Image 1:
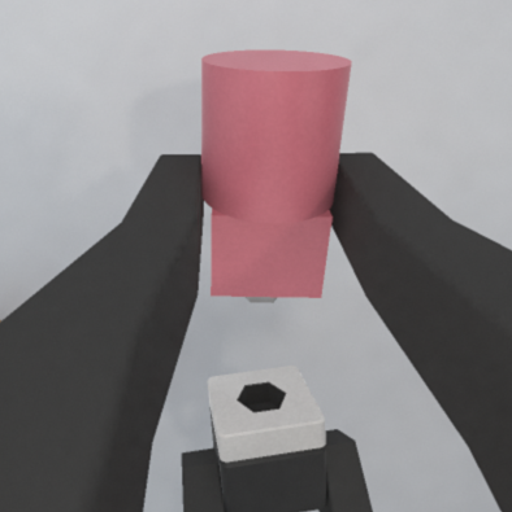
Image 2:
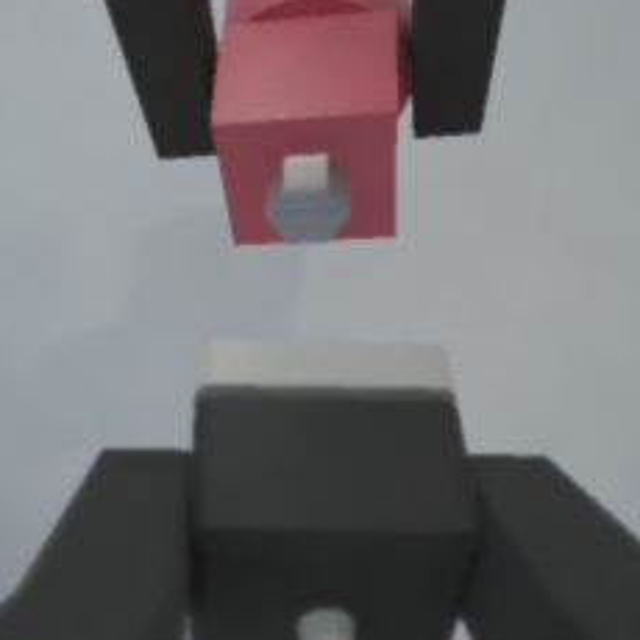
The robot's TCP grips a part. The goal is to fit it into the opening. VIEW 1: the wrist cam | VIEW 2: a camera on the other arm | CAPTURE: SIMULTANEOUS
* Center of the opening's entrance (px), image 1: [261, 396]
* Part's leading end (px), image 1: [260, 290]
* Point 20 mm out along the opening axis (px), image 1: [256, 316]
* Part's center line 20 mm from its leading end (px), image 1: [266, 202]
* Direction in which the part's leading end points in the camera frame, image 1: [0.00, 0.90, 0.44]
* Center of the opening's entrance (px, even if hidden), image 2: [313, 423]
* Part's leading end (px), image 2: [307, 218]
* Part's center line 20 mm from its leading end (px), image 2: [312, 96]
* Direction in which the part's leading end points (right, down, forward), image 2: [-0.08, 0.89, -0.45]
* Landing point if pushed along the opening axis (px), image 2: [318, 388]
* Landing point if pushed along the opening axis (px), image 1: [266, 409]
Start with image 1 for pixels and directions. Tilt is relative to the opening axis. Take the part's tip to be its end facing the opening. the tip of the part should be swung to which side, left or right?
right
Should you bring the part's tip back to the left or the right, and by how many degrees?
The right, 6°
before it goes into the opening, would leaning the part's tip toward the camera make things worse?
no
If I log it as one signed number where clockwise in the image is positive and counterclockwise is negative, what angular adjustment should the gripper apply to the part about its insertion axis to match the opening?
-8°
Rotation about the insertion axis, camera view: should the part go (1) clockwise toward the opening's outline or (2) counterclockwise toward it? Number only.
2
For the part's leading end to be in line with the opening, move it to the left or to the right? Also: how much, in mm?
1 mm left
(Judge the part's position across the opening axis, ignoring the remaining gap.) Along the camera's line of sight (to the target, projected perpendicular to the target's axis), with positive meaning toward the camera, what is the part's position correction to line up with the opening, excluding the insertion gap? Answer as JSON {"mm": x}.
{"mm": -5}
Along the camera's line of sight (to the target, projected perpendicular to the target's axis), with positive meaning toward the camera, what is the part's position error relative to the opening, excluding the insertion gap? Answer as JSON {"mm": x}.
{"mm": 5}
